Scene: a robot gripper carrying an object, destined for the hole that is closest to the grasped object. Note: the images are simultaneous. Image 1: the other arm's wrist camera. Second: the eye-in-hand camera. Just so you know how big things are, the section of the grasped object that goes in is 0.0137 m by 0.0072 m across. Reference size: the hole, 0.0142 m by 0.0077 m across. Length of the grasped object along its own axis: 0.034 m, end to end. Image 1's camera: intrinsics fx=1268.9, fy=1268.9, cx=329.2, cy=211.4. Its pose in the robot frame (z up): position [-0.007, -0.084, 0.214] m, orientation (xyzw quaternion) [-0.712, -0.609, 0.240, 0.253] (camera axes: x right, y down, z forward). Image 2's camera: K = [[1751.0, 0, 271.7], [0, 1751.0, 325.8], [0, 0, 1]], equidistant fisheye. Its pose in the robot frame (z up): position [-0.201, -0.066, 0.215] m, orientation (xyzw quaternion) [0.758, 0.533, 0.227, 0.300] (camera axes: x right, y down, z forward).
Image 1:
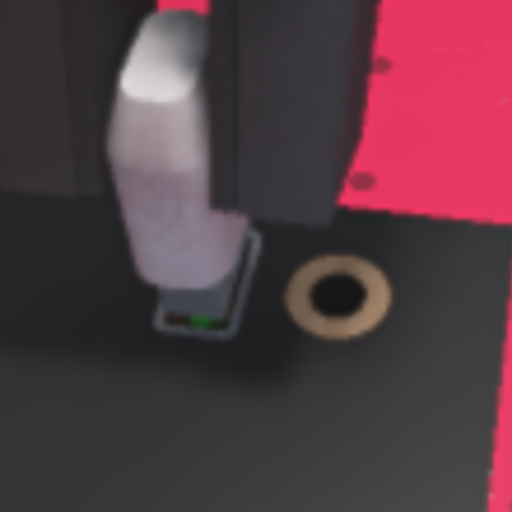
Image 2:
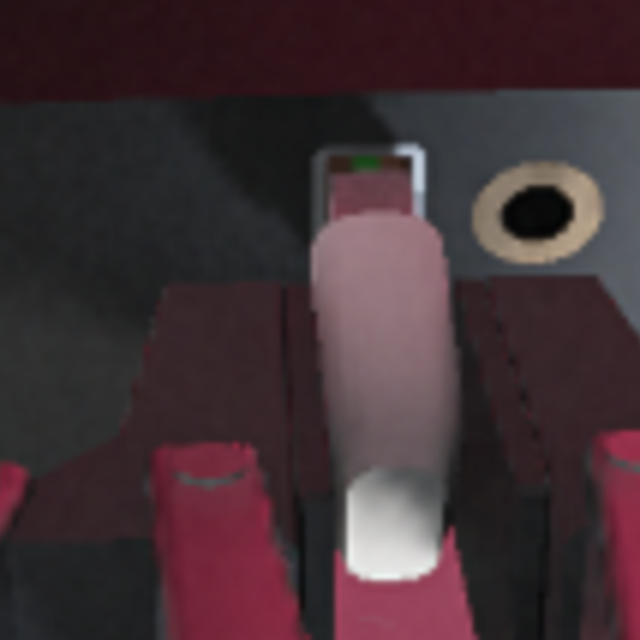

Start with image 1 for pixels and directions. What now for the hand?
It's lined up and straight, so slide it straight in.
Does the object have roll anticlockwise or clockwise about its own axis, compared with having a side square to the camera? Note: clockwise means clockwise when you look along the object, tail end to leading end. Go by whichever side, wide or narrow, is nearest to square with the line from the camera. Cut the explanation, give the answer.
Clockwise
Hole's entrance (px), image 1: [209, 279]
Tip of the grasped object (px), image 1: [207, 269]
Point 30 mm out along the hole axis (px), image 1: [177, 96]
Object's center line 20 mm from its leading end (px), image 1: [186, 152]
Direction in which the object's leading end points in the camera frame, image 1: [0.04, 0.65, 0.76]
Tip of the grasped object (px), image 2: [368, 229]
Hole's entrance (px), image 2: [367, 217]
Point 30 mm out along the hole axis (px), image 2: [391, 469]
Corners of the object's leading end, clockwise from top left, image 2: [328, 170], [412, 169], [406, 285], [327, 287]
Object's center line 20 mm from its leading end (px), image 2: [383, 392]
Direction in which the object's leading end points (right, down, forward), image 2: [-0.02, -0.70, 0.72]
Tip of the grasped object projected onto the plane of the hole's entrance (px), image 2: [367, 216]
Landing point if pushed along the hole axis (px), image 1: [209, 279]
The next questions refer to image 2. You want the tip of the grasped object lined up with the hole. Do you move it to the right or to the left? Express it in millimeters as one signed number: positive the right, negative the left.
0.0
